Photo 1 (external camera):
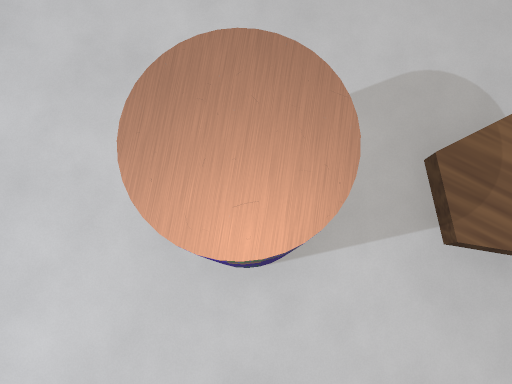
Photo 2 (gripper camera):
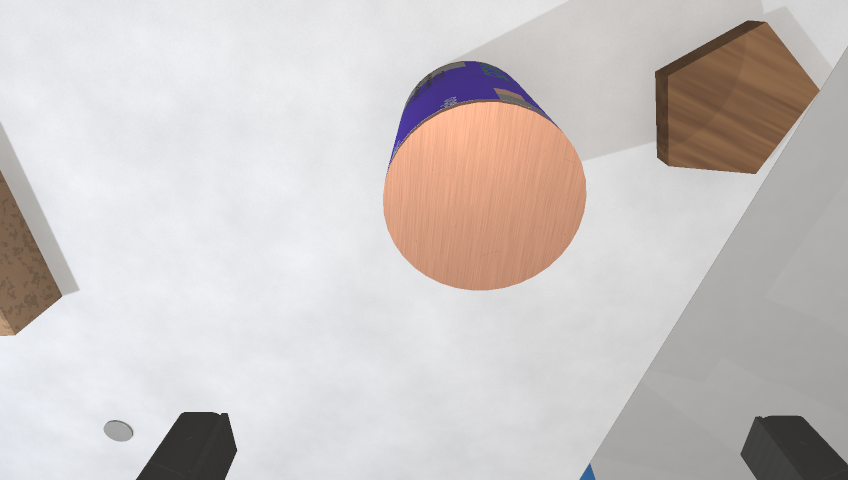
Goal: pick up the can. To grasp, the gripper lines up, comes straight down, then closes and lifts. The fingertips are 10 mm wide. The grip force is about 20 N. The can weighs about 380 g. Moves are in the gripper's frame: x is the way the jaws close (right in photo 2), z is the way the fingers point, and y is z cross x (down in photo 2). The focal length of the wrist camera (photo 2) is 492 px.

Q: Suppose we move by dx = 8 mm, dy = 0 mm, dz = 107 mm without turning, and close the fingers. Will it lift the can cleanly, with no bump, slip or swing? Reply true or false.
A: true

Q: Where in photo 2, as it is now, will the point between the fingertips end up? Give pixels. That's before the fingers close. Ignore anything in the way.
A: [481, 209]
